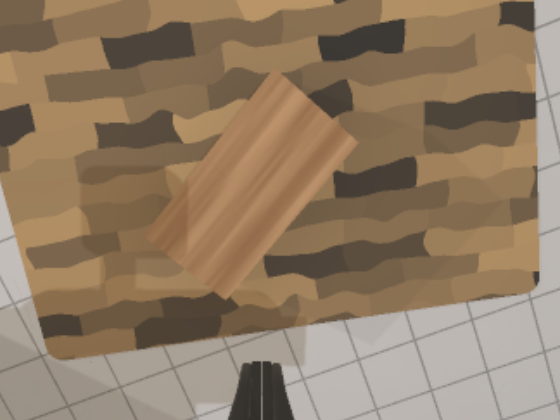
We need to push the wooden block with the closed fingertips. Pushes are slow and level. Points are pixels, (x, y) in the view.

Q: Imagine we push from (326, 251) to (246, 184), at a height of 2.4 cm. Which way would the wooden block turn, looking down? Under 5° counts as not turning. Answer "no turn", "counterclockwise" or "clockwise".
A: no turn
